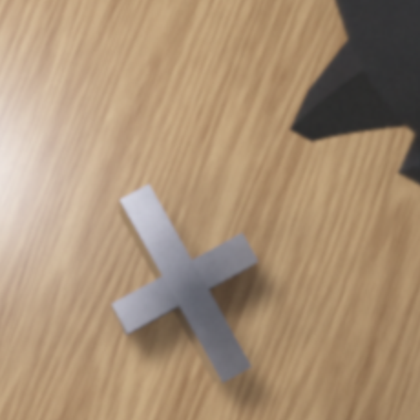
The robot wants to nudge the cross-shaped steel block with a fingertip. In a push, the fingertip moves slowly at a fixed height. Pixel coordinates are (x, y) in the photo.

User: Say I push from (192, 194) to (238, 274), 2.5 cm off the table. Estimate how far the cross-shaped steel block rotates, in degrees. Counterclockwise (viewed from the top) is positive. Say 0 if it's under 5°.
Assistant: -29
